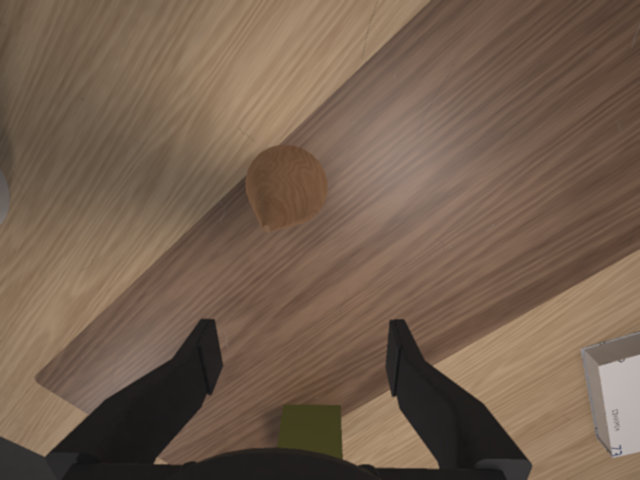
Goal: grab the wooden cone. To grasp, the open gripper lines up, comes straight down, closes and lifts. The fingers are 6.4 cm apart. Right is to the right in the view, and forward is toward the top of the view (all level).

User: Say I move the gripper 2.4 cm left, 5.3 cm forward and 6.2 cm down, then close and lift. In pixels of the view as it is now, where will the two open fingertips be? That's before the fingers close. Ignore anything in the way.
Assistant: (197, 171) and (325, 169)

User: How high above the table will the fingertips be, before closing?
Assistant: 6.0 cm

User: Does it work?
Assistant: No

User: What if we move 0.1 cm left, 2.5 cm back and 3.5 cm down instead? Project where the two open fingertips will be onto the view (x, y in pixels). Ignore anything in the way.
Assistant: (245, 333) and (369, 334)

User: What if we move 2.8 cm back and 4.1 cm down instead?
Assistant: (250, 329) and (369, 329)

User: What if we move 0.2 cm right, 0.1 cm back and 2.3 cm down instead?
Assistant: (241, 309) and (383, 309)

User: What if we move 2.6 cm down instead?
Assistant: (237, 302) and (377, 302)
